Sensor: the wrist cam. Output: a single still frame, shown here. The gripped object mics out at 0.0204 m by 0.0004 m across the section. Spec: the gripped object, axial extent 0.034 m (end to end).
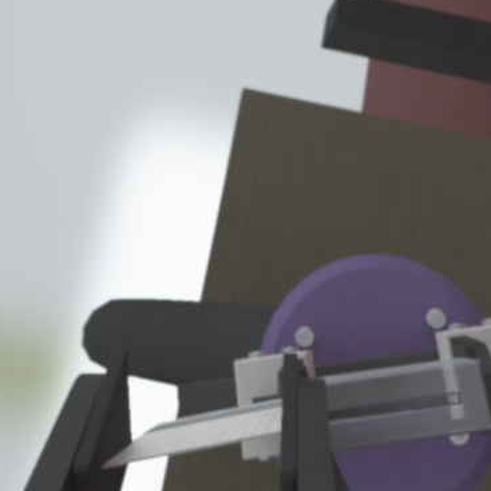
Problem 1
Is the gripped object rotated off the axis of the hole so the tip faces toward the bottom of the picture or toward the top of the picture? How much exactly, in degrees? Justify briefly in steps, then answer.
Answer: Tip at (228, 410)
30 mm back along its center line: (192, 444)
If it were straight, that would be at (183, 435)
The difference has a component of 9.0 px toward the bottom of the picture
At about 10.64 px/mm, that's 9.0 / 10.64 = 0.8 mm
Its rear end leans asin(0.8 / 30) = 2° that way, so its tip points toward the top of the picture
Answer: up, 2°
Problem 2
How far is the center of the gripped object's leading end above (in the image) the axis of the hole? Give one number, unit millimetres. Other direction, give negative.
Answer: 0.4
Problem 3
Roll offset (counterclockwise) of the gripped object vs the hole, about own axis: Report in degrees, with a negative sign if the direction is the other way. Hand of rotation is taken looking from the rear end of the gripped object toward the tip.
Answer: 3
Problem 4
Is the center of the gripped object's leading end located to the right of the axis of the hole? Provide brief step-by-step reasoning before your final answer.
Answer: Tip at (228, 410), hole at (393, 408)
Gap along the axis ≈ 12.3 mm
Pushed straight in, it lands at (240, 403)
Its miss has a component of 152.5 px left
Scale that way ≈ 6.29 px/mm
Offset = 152.5 / 6.29 = 24.2 mm
Answer: no
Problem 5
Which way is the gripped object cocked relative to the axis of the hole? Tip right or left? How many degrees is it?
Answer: left, 2°
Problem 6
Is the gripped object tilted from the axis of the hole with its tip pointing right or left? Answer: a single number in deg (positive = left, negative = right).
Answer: 2
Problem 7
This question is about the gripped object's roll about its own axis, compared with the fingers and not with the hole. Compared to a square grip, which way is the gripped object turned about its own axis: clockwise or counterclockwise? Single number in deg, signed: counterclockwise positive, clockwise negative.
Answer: 12
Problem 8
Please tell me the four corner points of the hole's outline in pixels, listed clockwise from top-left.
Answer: (324, 411), (460, 393), (462, 404), (326, 422)
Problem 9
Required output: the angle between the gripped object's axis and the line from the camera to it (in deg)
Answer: 9°
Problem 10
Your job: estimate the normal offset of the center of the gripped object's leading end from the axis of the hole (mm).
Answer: 24.2 mm
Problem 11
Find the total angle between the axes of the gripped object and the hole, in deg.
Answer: 3°
